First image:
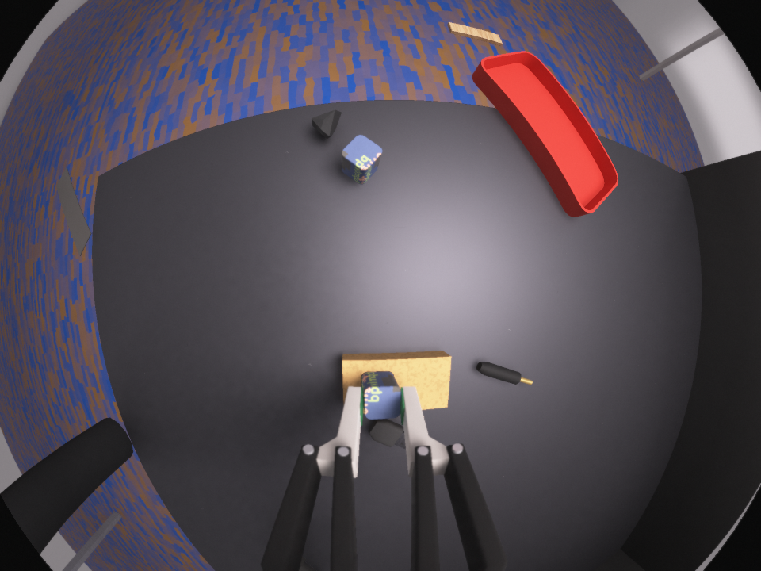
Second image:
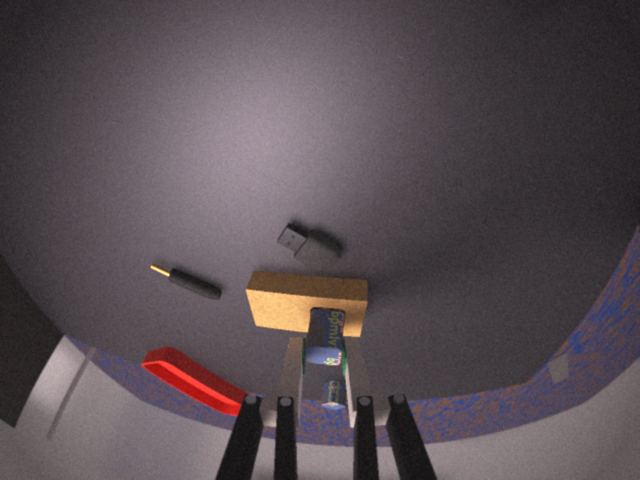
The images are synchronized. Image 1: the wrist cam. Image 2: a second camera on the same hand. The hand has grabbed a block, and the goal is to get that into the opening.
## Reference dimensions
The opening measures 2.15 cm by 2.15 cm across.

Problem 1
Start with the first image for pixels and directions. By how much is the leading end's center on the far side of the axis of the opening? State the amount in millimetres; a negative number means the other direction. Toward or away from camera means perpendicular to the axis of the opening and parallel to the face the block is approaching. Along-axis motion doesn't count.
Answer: -0.6

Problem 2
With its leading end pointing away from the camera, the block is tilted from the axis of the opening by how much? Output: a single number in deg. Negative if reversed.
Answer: 0

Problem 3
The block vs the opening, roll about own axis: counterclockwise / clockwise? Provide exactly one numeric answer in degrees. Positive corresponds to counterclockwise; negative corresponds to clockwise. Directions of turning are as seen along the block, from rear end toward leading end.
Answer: 0
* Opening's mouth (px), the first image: x=377, y=386
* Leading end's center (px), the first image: x=377, y=386
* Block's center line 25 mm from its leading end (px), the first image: x=382, y=402
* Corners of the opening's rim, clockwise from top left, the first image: x=360, y=371, x=394, y=370, x=393, y=400, x=360, y=402
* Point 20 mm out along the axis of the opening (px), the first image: x=381, y=399
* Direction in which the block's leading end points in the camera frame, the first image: [-0.11, -0.02, 0.99]
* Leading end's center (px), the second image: x=327, y=319
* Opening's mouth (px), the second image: x=327, y=318
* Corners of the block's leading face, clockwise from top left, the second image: x=311, y=307, x=345, y=310, x=342, y=329, x=311, y=326
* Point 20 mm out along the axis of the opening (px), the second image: x=324, y=346
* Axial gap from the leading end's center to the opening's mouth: 0.2 mm
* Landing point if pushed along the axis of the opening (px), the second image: x=327, y=319
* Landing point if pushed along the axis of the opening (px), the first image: x=377, y=385

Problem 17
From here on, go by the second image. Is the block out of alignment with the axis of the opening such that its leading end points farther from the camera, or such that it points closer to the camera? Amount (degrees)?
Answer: 0°
